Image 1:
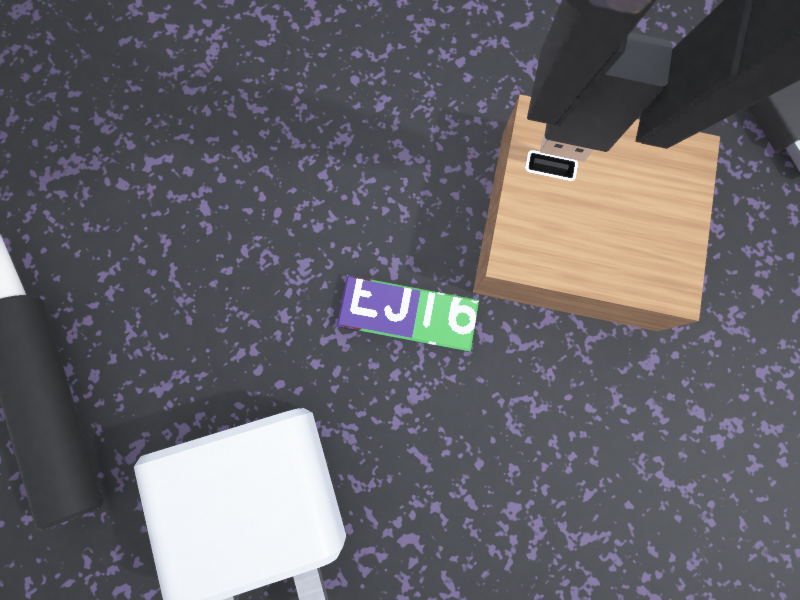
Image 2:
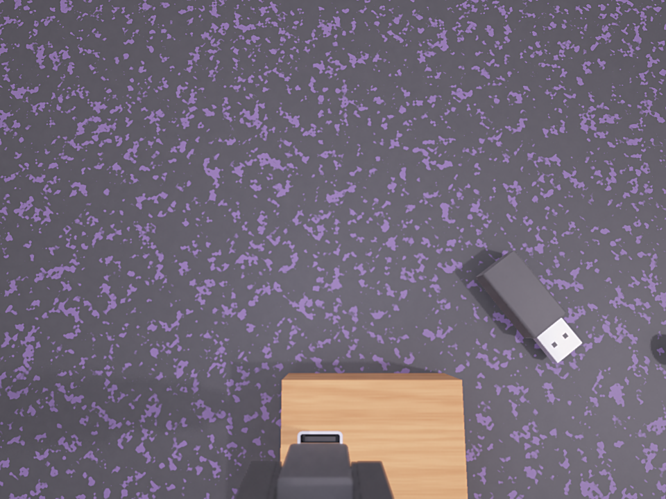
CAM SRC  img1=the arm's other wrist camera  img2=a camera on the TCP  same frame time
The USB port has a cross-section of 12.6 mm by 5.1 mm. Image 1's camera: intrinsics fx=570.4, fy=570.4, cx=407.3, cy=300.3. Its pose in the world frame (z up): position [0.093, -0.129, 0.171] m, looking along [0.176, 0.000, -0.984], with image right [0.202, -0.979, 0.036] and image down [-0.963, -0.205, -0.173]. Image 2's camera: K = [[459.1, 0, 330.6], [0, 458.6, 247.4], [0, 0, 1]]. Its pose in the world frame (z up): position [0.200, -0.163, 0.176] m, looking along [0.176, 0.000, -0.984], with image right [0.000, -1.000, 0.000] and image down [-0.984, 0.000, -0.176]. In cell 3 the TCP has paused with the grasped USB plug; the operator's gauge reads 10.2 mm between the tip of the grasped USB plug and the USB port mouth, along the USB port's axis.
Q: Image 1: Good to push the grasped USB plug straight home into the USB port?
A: Yes. It's lined up and straight, so slide it straight in.
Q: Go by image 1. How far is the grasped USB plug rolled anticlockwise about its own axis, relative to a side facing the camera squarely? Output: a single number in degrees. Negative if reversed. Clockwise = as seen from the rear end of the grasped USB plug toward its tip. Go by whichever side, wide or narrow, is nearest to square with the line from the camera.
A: 23.6
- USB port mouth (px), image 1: [551, 165]
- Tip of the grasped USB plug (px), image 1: [563, 149]
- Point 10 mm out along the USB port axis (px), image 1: [562, 149]
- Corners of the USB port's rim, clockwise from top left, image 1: [530, 152], [575, 161], [572, 178], [527, 169]
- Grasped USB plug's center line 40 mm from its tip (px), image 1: [627, 58]
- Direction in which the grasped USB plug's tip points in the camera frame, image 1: [-0.04, 0.17, 0.98]
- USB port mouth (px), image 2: [320, 442]
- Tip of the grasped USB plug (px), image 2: [319, 451]
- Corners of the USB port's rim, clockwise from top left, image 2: [300, 433], [340, 433], [340, 451], [299, 451]
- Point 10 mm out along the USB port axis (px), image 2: [319, 450]
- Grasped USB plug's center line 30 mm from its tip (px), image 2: [316, 485]
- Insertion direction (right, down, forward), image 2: [0.00, 0.18, 0.98]
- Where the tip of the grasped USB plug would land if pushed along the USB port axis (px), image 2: [320, 442]
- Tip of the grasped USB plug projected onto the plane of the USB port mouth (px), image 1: [552, 165]
